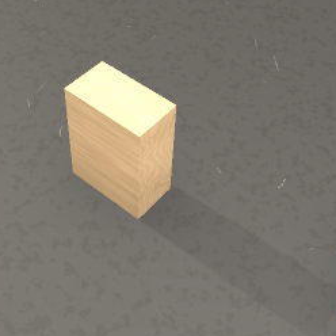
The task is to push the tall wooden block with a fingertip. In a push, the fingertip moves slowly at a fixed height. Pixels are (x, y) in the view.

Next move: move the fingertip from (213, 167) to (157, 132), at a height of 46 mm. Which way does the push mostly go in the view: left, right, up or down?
left

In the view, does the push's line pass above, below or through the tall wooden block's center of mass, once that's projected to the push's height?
Above it

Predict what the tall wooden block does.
It slides, and turns counterclockwise by about 10° (seen from above).
